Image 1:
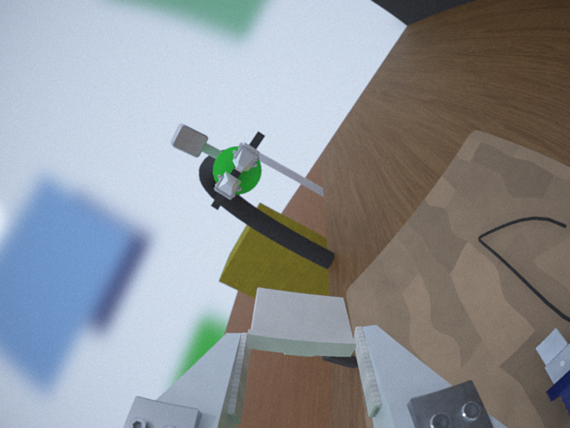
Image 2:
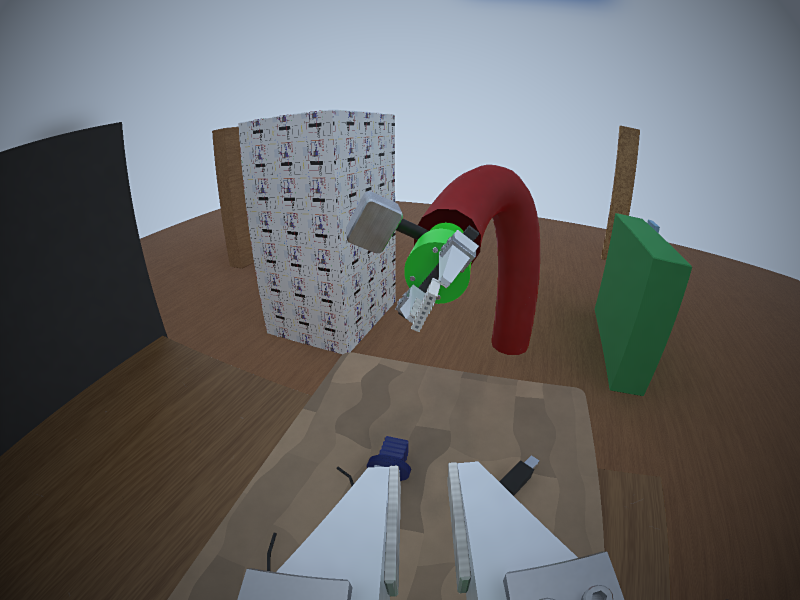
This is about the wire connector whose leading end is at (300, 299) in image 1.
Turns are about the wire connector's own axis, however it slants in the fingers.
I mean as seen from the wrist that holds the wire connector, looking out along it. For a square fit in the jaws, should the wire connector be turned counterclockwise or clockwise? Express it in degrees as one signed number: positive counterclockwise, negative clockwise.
13

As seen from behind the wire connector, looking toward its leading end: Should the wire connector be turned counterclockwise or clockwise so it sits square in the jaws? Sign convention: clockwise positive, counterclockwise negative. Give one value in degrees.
-13

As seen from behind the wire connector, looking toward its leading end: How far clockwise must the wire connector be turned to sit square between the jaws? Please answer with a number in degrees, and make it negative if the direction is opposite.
-13

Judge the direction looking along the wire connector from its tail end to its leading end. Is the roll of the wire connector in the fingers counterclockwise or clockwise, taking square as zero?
Clockwise
